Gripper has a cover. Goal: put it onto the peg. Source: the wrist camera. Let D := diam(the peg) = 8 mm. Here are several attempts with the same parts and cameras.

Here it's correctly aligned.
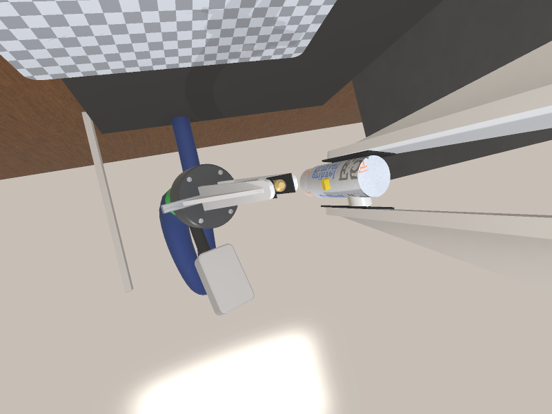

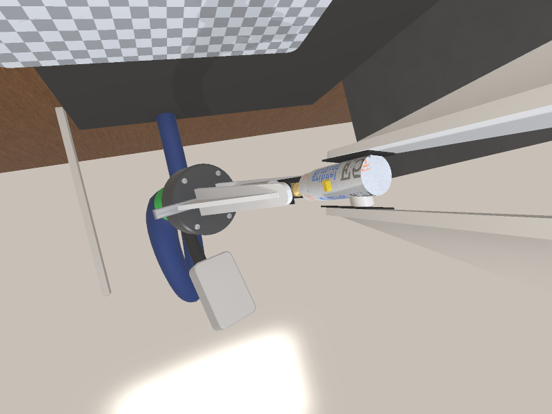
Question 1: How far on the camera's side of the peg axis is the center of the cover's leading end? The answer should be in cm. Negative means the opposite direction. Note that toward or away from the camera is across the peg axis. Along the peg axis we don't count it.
0.1
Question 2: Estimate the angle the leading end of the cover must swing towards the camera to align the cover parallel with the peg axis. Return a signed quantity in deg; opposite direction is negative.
1
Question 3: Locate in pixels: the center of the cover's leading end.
(310, 186)
